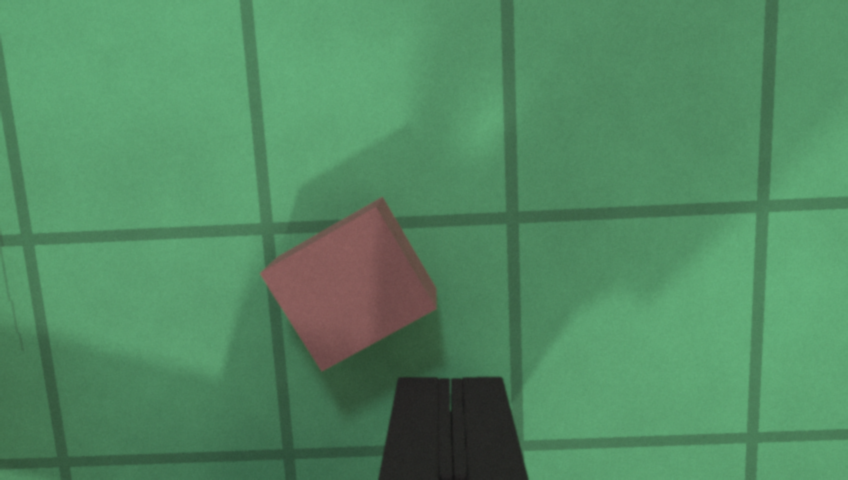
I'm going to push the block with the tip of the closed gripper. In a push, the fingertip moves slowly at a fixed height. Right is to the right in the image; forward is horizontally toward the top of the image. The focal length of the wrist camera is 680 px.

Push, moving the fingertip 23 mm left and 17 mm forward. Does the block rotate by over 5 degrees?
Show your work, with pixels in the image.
The push goes from (450, 414) to (337, 333).
In the image, it goes mostly left.
The center of mass is at (353, 281).
The push's line passes below the center of mass.
Pushing left, below the center of mass, turns it clockwise.
Answer: Yes.

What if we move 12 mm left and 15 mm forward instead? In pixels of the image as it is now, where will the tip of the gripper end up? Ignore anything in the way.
(393, 342)
